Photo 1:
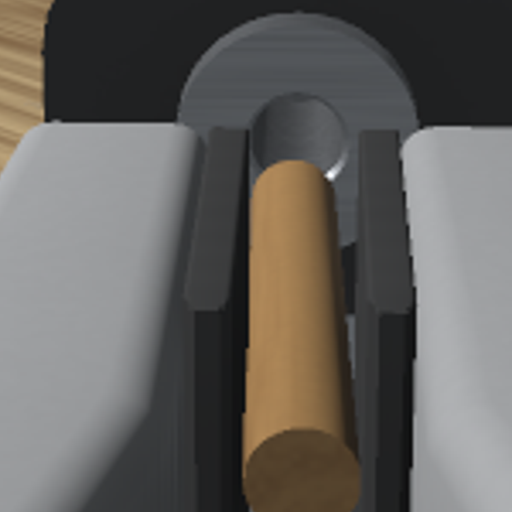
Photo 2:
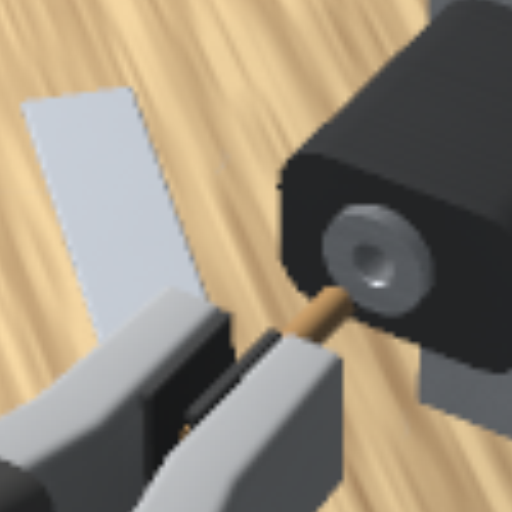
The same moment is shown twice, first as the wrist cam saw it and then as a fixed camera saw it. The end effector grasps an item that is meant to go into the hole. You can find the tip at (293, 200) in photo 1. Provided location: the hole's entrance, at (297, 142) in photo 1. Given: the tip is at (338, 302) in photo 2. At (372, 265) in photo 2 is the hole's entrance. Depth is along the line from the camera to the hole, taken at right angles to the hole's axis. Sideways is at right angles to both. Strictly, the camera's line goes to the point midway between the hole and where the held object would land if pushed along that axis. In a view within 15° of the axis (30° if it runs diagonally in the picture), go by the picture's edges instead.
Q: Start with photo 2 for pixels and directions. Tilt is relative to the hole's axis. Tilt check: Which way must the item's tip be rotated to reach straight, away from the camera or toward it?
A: The tip must be rotated 2° toward the camera.
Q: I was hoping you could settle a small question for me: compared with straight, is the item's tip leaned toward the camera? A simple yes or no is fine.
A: No
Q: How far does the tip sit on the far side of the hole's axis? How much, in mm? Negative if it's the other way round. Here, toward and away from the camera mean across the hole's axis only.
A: 1
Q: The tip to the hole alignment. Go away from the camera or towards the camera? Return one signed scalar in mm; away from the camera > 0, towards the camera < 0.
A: -1
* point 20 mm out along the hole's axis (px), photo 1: (294, 259)
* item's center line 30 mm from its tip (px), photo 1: (299, 405)
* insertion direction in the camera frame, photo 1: [0.03, -0.31, 0.95]
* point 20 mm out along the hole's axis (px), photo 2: (297, 341)
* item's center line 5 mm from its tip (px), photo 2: (319, 320)
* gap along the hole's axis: 9 mm
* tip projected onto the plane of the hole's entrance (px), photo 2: (371, 268)
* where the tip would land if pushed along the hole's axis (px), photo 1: (294, 151)
